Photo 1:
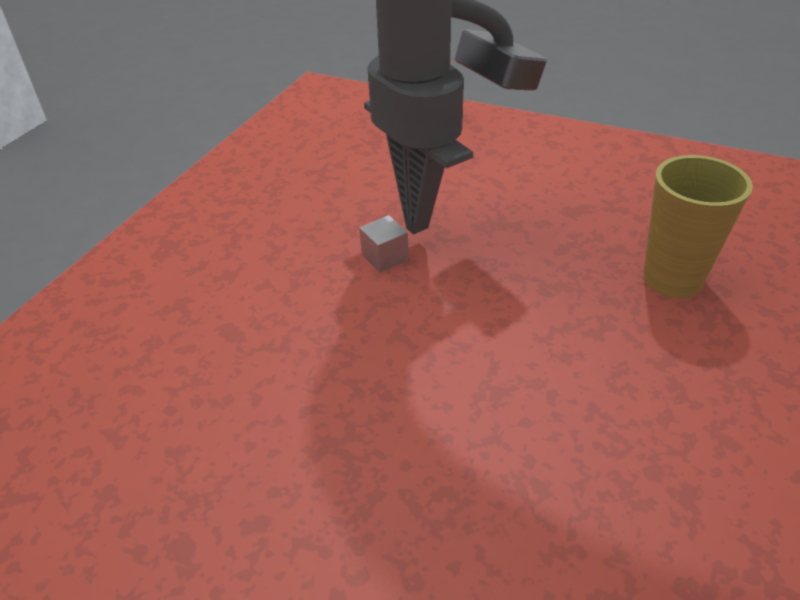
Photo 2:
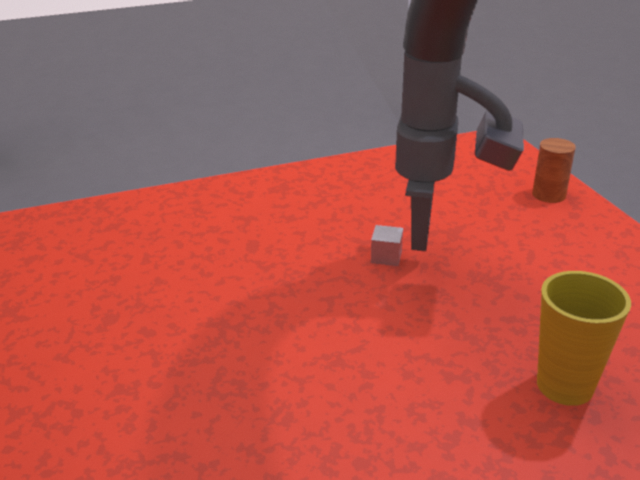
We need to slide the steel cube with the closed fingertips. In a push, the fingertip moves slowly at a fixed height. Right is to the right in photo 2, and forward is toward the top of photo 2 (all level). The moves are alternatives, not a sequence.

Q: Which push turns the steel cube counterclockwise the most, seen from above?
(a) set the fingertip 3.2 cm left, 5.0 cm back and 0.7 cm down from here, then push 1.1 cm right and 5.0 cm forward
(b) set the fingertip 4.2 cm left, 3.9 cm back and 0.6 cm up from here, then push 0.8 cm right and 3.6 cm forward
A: (a)

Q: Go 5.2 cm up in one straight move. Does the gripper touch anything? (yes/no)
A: no

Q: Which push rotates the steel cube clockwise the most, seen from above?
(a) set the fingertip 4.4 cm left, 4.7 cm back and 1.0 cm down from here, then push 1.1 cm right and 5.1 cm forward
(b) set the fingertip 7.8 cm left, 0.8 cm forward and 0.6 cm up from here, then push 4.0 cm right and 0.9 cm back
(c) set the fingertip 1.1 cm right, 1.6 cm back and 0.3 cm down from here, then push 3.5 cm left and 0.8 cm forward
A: (c)

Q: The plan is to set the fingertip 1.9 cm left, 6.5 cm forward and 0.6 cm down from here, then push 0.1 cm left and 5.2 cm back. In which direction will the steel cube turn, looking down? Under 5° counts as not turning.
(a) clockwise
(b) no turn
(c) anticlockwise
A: a

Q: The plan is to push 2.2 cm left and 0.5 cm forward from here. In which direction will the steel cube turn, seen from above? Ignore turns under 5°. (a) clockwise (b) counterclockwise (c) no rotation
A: c

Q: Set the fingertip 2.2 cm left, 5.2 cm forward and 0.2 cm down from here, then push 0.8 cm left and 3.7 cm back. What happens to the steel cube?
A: It slides along with almost no turn.

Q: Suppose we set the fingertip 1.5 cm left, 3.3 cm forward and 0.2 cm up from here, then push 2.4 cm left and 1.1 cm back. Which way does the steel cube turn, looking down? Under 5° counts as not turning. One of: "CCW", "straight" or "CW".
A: CCW

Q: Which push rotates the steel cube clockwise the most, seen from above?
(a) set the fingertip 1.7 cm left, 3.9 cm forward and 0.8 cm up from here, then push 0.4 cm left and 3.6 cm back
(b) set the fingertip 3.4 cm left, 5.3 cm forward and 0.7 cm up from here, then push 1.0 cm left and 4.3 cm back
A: (a)

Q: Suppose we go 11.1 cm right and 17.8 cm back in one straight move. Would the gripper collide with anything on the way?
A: Yes

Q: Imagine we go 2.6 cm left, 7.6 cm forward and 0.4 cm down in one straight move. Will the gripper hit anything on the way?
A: Yes
